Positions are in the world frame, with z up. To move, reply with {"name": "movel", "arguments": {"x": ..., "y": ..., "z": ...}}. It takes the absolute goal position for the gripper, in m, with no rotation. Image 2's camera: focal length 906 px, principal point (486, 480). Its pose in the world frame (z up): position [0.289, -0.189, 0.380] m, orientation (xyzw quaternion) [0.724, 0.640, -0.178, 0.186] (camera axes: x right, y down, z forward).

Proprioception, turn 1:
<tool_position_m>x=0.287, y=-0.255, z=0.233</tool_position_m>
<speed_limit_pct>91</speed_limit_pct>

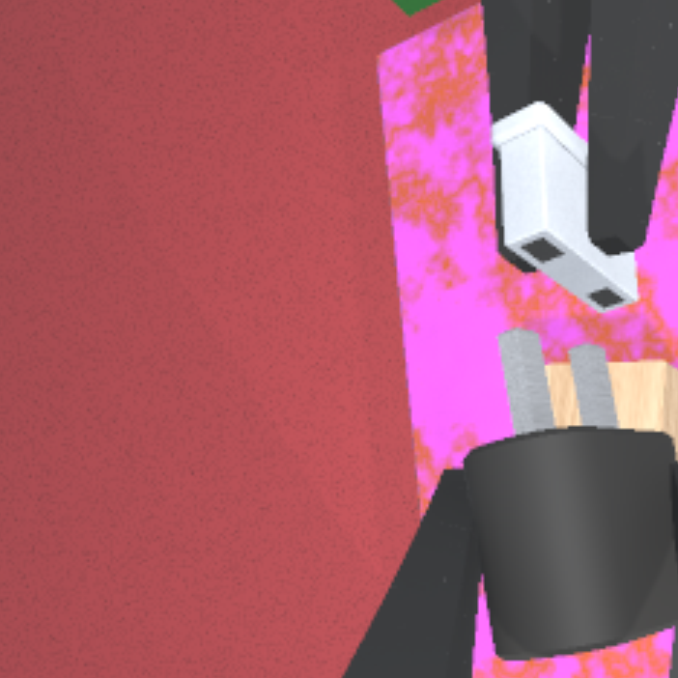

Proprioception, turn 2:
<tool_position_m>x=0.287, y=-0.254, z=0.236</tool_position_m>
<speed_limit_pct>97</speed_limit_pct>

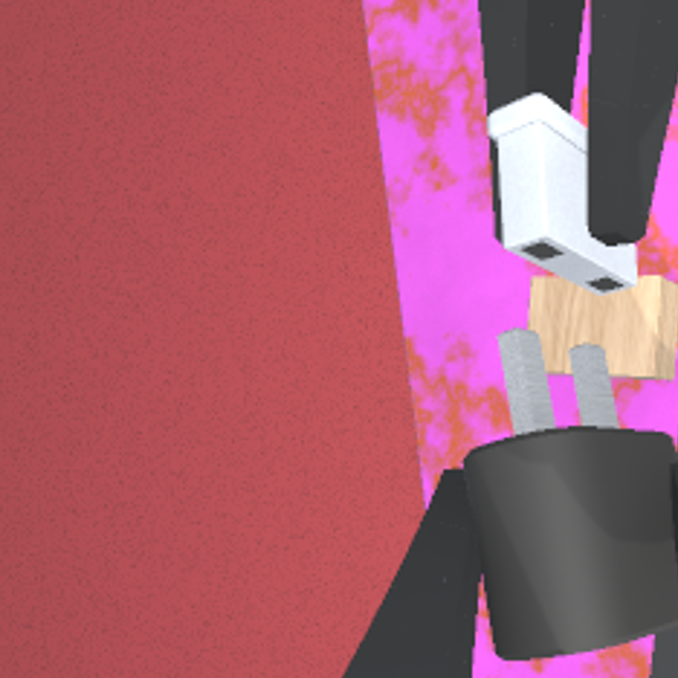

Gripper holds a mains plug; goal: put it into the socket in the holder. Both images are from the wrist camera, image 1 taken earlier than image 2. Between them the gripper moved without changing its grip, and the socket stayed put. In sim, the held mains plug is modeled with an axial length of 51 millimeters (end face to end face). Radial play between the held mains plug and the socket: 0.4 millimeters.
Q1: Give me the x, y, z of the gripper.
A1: x=0.287, y=-0.254, z=0.236
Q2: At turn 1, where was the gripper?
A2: x=0.287, y=-0.255, z=0.233
